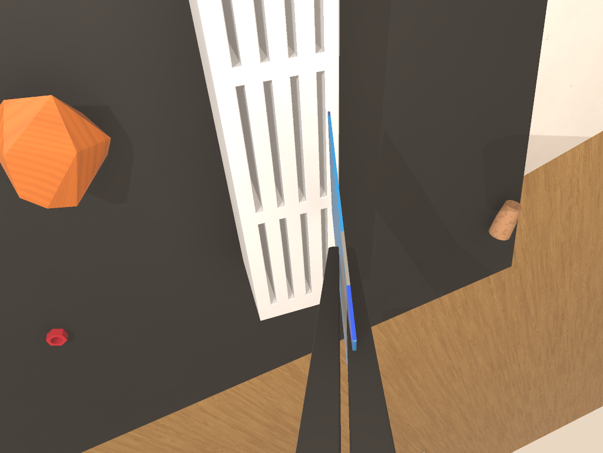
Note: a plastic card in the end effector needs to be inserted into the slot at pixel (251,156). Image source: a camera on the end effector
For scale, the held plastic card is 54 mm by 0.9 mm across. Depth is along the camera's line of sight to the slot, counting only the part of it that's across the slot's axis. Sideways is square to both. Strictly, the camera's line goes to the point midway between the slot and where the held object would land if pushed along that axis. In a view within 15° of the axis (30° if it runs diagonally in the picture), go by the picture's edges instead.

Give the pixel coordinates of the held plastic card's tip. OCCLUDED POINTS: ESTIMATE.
(331, 167)

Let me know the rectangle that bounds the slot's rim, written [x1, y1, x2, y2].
[235, 85, 263, 213]

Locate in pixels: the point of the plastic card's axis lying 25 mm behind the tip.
(336, 214)

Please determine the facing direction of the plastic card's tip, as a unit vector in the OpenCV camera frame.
[-0.03, -0.77, 0.63]

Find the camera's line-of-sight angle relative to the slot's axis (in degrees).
32.5

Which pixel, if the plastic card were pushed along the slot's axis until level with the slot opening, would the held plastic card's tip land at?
(325, 159)

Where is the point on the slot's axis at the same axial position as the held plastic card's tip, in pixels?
(254, 165)

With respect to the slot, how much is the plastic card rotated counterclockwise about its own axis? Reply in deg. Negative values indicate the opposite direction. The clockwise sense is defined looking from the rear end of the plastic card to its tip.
3.2

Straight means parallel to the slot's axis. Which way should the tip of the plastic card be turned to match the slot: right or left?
Left

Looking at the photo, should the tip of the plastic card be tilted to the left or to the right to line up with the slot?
To the left.

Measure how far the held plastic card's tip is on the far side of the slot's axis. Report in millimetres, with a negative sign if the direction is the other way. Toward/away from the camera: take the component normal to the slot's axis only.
18.3

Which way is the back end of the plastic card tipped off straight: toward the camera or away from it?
The back end is tipped away from the camera.

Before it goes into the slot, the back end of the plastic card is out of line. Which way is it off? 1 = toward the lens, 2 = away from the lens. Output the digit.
2
